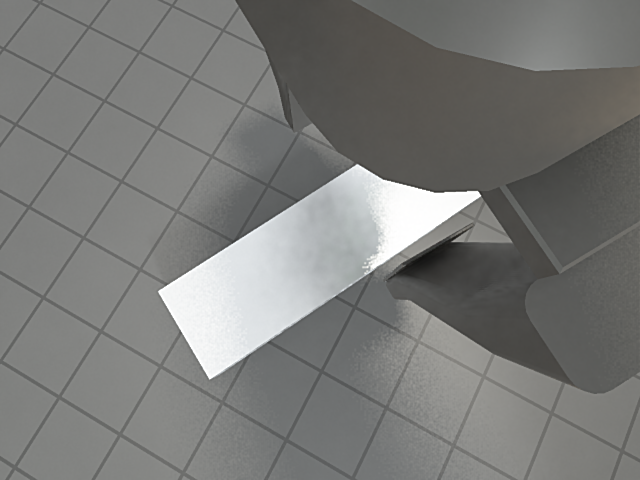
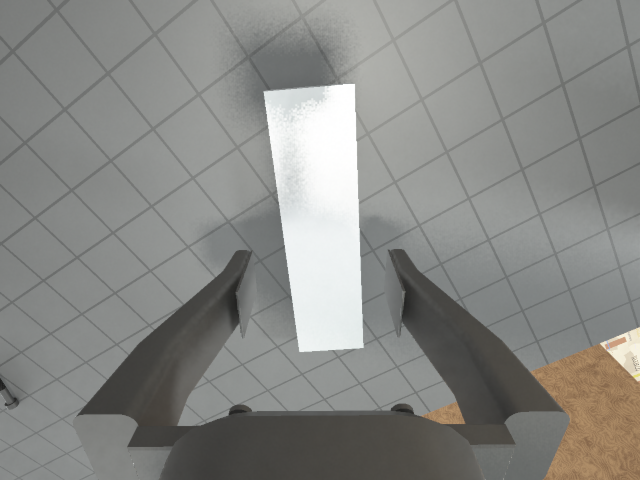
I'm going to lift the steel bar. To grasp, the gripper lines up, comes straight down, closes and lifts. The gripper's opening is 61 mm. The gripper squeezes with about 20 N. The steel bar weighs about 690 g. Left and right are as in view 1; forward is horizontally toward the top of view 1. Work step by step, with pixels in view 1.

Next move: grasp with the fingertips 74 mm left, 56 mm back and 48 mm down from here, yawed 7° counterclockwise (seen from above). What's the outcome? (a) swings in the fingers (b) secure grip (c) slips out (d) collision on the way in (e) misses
Open fingertips: (148, 292) and (224, 409)
Their height above the table: 7 mm
Way in: clear.
The fingers overlap it by 5 mm from their tips.
Width at the pads: 43 mm
Once gripped, the pads press on it head-on.
Weight: about 690 g
Center of mass: (343, 231), 81 mm horizontally from the middle of where it's gripped
That's more twist than the pads can resist.
Answer: a
